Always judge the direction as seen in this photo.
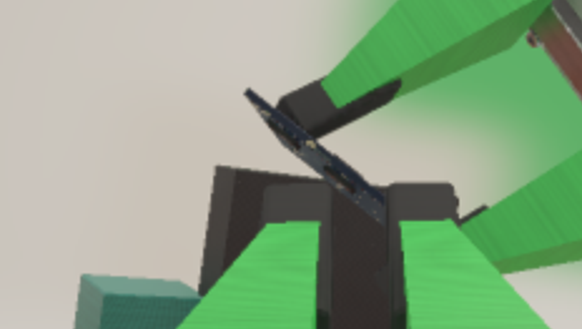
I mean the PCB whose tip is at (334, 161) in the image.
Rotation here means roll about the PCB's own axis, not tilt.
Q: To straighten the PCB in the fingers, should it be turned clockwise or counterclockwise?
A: Clockwise

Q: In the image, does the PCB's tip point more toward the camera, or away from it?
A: Toward
